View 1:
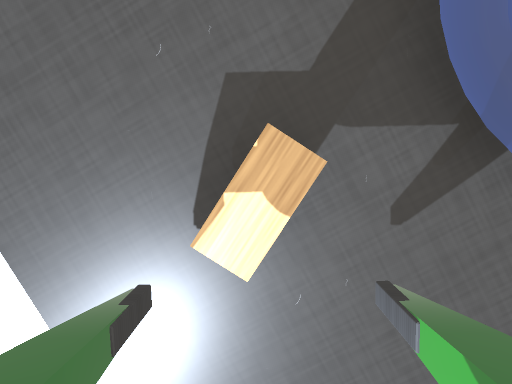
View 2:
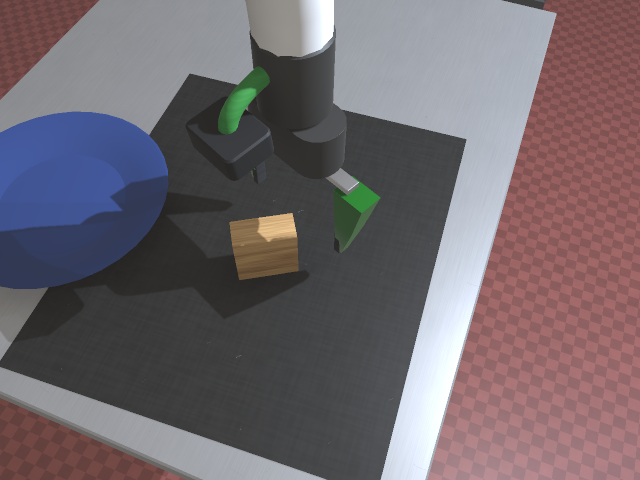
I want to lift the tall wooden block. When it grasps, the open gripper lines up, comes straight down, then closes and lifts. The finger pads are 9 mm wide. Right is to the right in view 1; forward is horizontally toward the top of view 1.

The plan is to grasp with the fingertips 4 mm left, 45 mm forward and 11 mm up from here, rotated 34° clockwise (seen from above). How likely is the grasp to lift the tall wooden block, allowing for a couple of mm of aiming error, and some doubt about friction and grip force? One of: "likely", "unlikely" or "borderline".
likely
